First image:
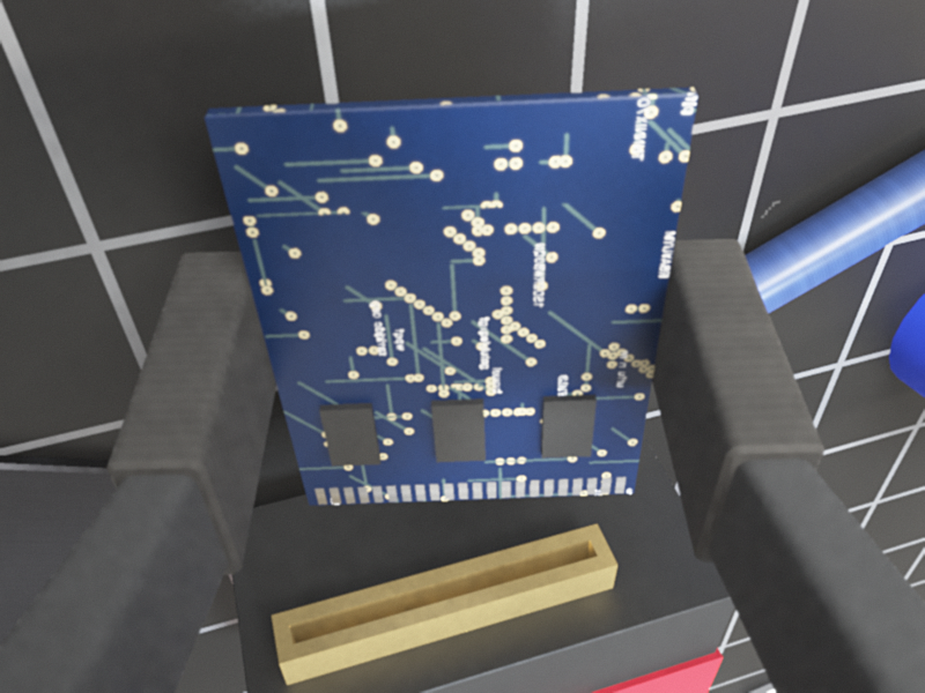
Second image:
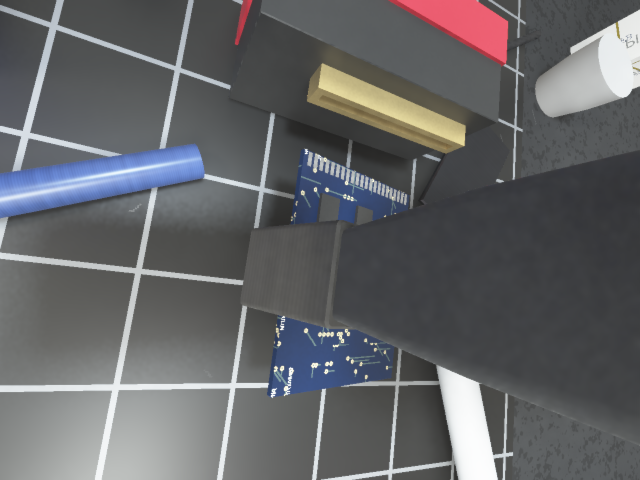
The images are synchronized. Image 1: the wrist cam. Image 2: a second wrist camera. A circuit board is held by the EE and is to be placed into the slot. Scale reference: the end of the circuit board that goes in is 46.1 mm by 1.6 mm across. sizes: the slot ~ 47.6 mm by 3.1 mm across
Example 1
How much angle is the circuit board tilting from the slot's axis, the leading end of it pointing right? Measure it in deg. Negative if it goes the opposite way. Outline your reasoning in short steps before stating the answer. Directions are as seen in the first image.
Leading end at [471, 495]
50 mm back along its center line: [455, 199]
If it were straight, that would be at [466, 207]
The difference has a component of 10.9 px left
At about 9.8 px/mm, that's 10.9 / 9.8 = 1.1 mm
Its back end leans asin(1.1 / 50) = 1° that way, so its leading end points right
So: 1
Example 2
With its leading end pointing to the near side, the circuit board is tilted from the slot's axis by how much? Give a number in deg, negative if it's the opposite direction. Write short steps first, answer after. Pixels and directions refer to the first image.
Leading end at [471, 495]
50 mm back along its center line: [455, 199]
If it were straight, that would be at [466, 207]
The difference has a component of 8.2 px to the far side
At about 5.74 px/mm, that's 8.2 / 5.74 = 1.4 mm
Its back end leans asin(1.4 / 50) = 2° that way, so its leading end points to the near side
So: 2
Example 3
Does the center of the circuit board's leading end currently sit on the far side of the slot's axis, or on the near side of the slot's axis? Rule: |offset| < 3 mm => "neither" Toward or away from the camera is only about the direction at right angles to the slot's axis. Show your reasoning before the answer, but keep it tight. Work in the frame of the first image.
The first image: leading end at [471, 495], slot at [448, 589]
The second image: leading end at [362, 175], slot at [391, 125]
Let g be the gap along the axis, d the offset away from the first image's camera, and s the offset to the right in the first image
s ≈ 3.9 mm
In the first image it looks 12.7 mm out along the axis: 0.49 g + 0.87 d - 0.03 s = 12.7
In the second image it looks 14.4 mm out along the axis: 0.88 g + 0.31 d - 0.36 s = 14.4
Solving: g = 15.9 mm, d = 5.8 mm
So: Far side
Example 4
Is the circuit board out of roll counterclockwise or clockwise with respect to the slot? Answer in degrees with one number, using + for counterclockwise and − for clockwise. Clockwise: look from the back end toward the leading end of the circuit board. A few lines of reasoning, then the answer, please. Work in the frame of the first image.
Across its leading end, its midline runs from [312, 501] to [630, 489]
Matched to the slot, that would run from [314, 538] to [617, 455]
So it's rolled about 16° clockwise
So: -16
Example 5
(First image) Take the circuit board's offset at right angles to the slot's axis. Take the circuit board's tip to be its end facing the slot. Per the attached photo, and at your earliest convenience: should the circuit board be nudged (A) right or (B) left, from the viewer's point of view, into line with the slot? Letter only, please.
B
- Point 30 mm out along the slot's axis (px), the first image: [441, 469]
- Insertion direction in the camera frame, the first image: [0.02, 0.71, 0.70]
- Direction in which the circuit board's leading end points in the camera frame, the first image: [0.04, 0.73, 0.68]
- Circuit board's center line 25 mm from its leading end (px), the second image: [353, 258]
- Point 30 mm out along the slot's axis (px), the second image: [381, 222]
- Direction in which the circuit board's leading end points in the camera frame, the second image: [0.13, -0.99, 0.11]
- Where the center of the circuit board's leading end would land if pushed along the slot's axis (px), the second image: [368, 125]
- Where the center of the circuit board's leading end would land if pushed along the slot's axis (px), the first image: [471, 555]
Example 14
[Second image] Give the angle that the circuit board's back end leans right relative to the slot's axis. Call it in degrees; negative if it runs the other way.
0
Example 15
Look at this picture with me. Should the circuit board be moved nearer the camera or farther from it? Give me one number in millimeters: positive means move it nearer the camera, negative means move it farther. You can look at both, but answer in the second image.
+1.0 mm
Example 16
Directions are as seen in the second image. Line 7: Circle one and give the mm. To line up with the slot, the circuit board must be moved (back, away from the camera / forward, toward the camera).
Forward, toward the camera, 1.0 mm
